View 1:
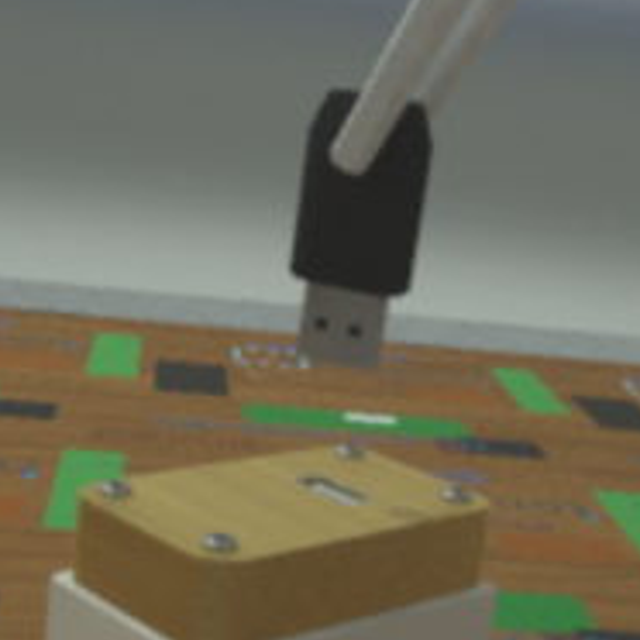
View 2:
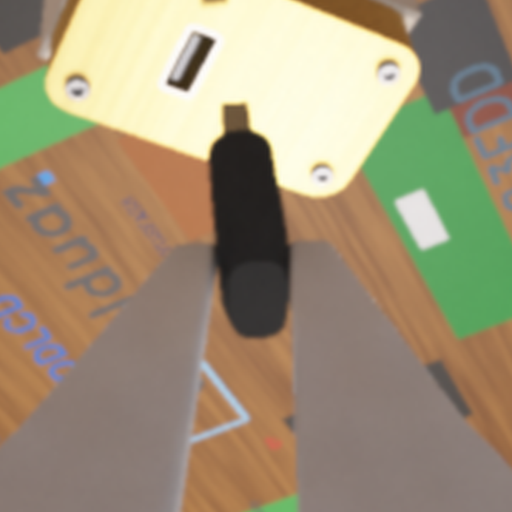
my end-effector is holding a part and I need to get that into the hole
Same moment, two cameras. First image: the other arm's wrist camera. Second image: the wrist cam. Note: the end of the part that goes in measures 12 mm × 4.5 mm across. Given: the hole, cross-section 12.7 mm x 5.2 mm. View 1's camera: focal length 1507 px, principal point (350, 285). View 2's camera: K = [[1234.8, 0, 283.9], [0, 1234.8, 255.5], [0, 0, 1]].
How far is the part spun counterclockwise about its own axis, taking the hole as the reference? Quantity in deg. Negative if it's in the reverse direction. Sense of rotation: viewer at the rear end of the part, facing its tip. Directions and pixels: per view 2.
+28
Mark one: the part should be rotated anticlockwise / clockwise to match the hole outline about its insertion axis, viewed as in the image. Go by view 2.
clockwise
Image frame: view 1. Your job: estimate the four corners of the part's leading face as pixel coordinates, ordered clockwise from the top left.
(295, 355), (305, 350), (379, 366), (370, 373)
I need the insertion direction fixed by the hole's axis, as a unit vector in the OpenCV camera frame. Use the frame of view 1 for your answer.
[-0.11, 0.98, 0.17]
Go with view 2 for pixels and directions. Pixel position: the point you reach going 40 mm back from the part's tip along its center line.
(258, 300)
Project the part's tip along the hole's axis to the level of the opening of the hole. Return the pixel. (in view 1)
(321, 501)
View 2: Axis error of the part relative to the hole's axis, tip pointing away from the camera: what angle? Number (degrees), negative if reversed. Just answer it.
+2
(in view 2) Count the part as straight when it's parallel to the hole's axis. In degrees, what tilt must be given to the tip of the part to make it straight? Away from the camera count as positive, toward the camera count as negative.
-2°
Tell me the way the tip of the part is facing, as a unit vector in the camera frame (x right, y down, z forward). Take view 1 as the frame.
[-0.15, 0.97, 0.20]
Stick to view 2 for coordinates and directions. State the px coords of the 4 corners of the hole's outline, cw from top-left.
(191, 27), (219, 38), (189, 95), (161, 85)
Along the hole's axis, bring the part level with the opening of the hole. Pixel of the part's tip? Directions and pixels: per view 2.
(228, 56)
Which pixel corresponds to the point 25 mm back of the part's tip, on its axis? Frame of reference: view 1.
(361, 198)
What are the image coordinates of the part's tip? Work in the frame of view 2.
(235, 133)
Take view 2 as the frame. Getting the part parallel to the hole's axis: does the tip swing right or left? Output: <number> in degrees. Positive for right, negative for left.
+1
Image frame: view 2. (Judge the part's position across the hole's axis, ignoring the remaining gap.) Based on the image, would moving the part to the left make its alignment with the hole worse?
No
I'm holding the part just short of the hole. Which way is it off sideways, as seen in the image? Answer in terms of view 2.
Right.
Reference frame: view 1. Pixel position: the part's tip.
(337, 361)
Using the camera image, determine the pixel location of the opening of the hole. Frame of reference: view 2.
(190, 62)
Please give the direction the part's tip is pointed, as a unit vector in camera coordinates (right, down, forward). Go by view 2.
[-0.11, -0.64, 0.76]
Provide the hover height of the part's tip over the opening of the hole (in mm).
22.0 mm
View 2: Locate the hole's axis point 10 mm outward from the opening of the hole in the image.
(192, 95)
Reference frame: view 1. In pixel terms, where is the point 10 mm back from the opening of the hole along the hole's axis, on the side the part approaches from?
(339, 427)
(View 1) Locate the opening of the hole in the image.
(331, 489)
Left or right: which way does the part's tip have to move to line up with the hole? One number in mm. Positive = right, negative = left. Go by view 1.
+1.4
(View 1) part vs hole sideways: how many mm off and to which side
1.4 mm, left
